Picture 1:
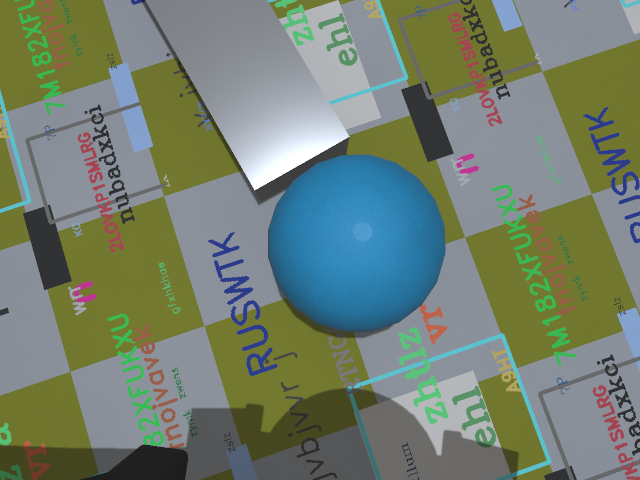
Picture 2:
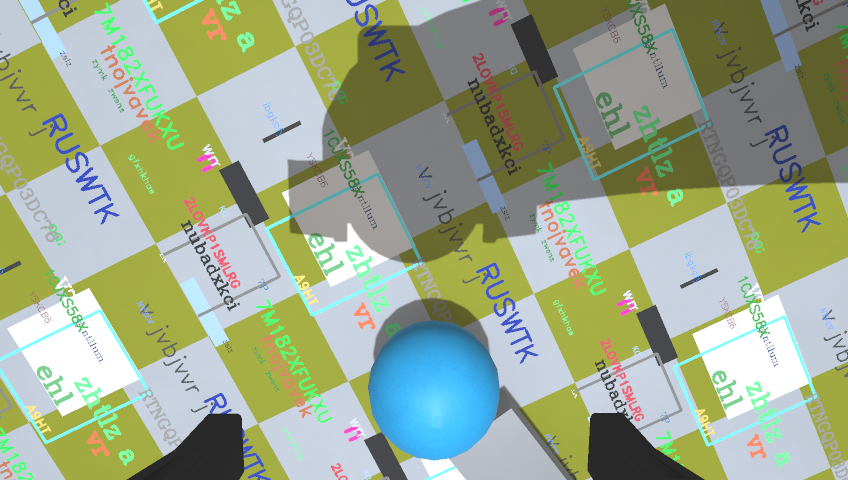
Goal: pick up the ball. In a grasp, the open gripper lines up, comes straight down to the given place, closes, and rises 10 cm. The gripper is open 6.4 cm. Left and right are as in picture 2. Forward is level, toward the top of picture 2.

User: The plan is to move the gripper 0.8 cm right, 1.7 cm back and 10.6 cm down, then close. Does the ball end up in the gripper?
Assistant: No.
